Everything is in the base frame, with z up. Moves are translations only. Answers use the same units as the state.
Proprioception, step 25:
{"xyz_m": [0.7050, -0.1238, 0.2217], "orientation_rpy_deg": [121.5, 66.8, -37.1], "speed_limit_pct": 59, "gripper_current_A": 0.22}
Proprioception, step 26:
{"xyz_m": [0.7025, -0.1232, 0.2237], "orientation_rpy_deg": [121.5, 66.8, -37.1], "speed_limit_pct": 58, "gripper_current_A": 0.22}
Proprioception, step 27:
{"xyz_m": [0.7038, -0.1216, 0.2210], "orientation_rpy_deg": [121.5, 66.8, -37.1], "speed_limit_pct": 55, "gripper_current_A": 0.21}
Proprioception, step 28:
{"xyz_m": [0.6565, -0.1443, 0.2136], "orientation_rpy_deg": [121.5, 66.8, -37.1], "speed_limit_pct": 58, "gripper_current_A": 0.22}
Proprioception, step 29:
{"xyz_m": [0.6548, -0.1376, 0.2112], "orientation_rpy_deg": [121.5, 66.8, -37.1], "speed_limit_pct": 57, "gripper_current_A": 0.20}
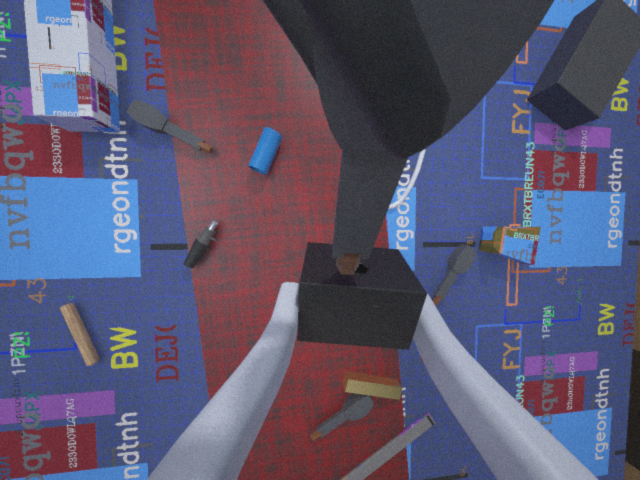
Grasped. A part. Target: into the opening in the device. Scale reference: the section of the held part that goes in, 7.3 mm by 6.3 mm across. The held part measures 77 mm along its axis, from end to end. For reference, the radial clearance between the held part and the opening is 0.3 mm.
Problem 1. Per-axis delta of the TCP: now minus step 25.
[-0.0502, -0.0138, -0.0105]

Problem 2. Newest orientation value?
[121.5, 66.8, -37.1]

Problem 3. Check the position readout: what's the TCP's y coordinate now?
-0.1376

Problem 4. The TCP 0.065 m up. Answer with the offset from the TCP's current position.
[0.0000, 0.0000, 0.0650]
